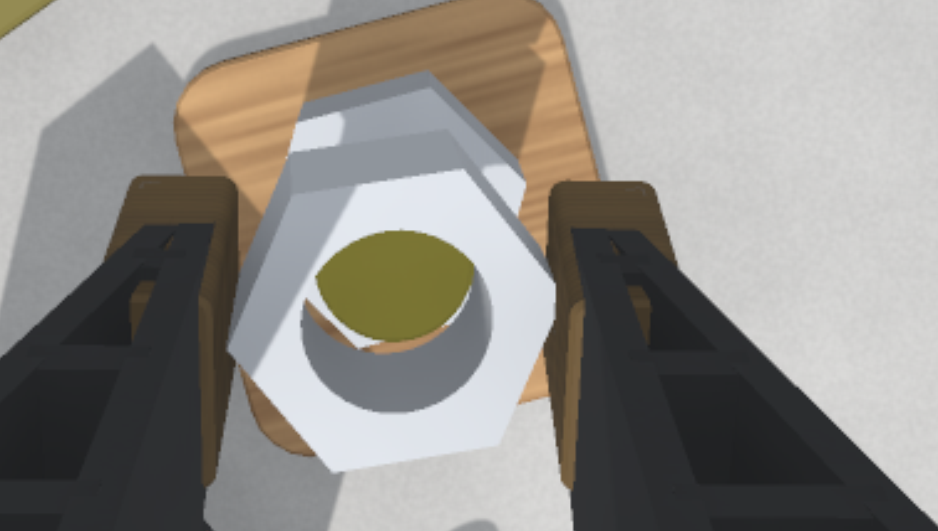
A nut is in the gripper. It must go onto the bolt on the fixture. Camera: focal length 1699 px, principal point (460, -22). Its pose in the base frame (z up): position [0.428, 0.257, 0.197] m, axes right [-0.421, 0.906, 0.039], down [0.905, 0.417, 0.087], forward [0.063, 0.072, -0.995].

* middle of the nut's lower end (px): (386, 269)
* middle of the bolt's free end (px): (393, 265)
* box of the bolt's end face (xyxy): [319, 192, 468, 338]
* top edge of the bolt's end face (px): (393, 191)
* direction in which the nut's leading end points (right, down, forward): [-0.11, -0.17, 0.98]
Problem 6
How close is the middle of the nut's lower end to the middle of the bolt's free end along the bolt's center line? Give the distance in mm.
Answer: Can't tell exactly from nearly end-on: about 0 to 7 mm. A side view would settle it.
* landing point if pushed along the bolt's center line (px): (386, 262)
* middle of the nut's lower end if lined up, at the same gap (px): (393, 272)
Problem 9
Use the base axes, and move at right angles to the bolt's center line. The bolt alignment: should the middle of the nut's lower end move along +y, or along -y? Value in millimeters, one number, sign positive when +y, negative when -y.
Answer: 1
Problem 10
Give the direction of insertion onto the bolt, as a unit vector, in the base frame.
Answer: [0.00, 0.00, -1.00]
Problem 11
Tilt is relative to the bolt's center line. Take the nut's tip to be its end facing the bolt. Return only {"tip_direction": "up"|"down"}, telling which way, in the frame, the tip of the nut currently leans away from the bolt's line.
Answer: {"tip_direction": "up"}
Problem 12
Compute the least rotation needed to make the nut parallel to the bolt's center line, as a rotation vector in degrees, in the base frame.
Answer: [6, -3, 0]
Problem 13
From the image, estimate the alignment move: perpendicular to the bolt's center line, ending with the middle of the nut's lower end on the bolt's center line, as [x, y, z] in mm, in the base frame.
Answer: [0.0, 0.8, 0.0]
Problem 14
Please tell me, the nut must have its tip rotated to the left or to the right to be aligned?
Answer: To the right.
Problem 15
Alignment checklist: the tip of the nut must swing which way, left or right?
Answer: right
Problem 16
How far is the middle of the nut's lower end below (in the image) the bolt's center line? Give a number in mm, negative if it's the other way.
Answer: 0
